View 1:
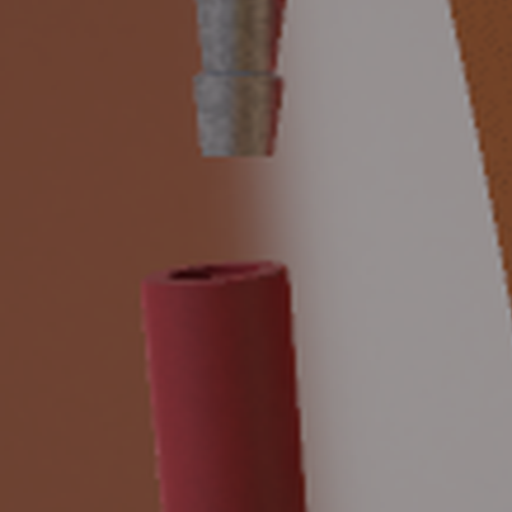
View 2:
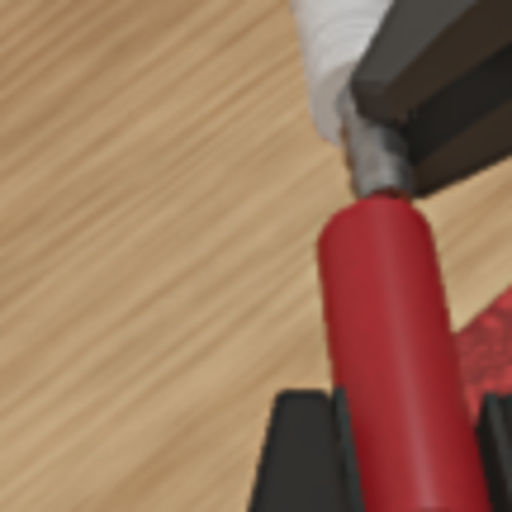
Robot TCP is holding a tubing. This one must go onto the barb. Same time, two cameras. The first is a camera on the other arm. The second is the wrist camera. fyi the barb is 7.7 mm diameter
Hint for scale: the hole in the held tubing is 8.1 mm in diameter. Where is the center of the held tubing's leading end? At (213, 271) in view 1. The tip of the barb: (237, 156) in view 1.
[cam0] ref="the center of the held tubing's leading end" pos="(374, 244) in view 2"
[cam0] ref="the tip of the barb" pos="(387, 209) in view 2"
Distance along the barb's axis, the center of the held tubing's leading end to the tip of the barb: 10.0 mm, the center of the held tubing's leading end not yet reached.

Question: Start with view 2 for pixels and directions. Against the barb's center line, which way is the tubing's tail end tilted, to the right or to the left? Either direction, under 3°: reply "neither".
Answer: neither

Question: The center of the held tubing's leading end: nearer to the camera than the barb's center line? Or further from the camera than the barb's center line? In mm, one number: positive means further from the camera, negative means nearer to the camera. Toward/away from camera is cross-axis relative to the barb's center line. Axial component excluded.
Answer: -2

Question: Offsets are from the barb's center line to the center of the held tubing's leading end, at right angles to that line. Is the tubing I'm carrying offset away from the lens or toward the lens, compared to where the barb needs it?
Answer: It's offset toward the lens.

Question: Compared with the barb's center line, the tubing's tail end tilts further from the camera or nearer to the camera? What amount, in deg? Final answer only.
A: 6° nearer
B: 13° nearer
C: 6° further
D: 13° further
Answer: C

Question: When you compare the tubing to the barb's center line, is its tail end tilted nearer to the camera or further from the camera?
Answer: further
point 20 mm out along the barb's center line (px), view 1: (231, 391)
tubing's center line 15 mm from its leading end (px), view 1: (228, 440)
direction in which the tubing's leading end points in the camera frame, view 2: [0.02, -0.69, 0.72]
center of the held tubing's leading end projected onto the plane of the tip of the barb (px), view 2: (365, 201)
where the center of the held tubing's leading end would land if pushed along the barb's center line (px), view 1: (216, 155)
